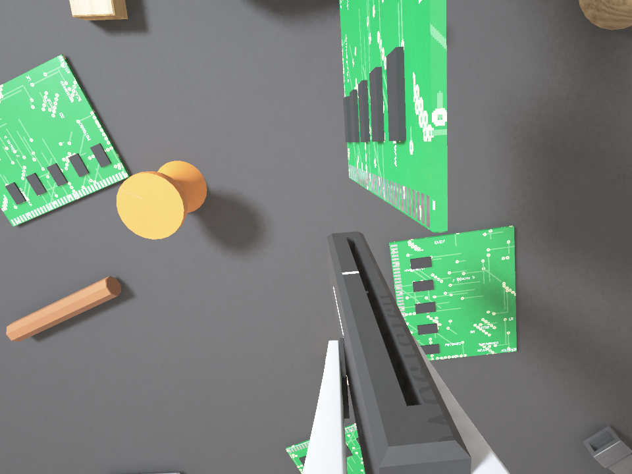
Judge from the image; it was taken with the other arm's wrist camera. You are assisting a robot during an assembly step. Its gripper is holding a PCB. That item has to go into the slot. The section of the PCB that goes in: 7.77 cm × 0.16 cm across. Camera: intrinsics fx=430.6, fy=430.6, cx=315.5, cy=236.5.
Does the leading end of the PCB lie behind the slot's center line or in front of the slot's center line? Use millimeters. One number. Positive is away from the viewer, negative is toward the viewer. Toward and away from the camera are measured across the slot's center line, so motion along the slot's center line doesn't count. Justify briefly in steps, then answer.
Leading end at [376, 193], slot at [371, 290]
Gap along the axis ≈ 25.7 mm
Pushed straight in, it lands at [379, 309]
Its miss has a component of 19.1 px toward the viewer
Scale that way ≈ 2.07 px/mm
Offset = 19.1 / 2.07 = 9.2 mm
Answer: -9.2
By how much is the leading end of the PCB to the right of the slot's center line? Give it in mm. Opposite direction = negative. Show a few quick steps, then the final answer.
Leading end at [376, 193], slot at [371, 290]
Gap along the axis ≈ 25.7 mm
Pushed straight in, it lands at [379, 309]
Its miss has a component of 8.1 px to the right
Scale that way ≈ 4.45 px/mm
Offset = 8.1 / 4.45 = 1.8 mm
Answer: +1.8
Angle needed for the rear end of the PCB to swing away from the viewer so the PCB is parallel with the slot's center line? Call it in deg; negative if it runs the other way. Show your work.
If it were straight, the PCB would be seen about 76° from end-on
It's seen about 83° from end-on
Its rear end leans 83 - 76 = 7° away from the viewer, so its leading end points toward the viewer
Answer: -7
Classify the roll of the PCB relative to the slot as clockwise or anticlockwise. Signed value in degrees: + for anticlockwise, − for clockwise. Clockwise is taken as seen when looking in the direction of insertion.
0
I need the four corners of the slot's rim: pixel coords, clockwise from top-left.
[346, 237], [354, 237], [423, 401], [405, 402]
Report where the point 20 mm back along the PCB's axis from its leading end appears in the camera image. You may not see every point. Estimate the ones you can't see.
[371, 86]
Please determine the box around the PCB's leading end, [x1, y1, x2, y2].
[349, 178, 442, 230]
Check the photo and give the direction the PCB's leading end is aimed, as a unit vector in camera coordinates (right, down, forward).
[0.07, 0.97, 0.21]
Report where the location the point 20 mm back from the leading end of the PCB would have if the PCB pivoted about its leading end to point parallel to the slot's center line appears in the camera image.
[373, 85]
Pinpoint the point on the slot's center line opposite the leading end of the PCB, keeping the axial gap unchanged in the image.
[367, 183]
